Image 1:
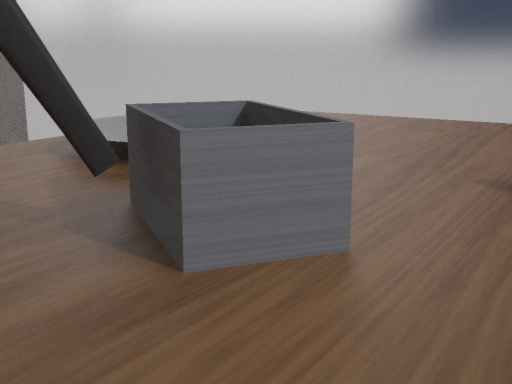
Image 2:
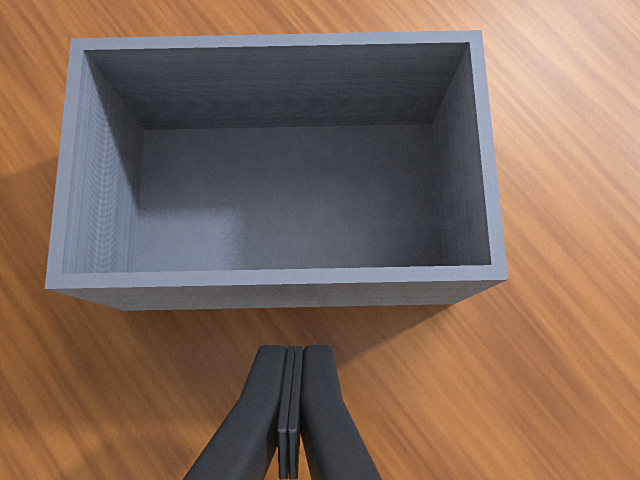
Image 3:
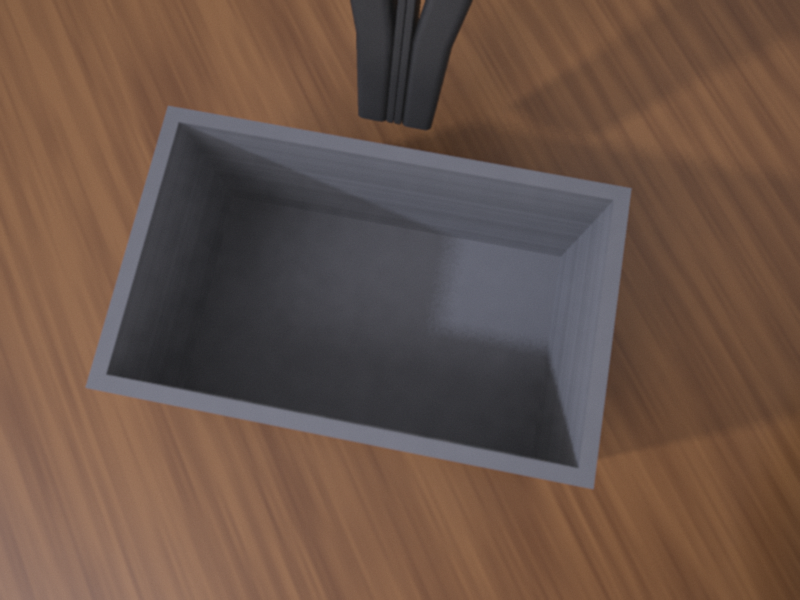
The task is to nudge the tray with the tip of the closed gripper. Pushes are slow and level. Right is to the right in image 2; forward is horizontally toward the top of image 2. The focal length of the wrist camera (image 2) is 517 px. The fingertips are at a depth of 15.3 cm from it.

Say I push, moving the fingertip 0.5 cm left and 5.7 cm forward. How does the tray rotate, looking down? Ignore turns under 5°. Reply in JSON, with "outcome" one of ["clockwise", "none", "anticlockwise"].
{"outcome": "none"}

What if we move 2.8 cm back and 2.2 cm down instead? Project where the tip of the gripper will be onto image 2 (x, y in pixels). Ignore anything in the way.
(298, 452)
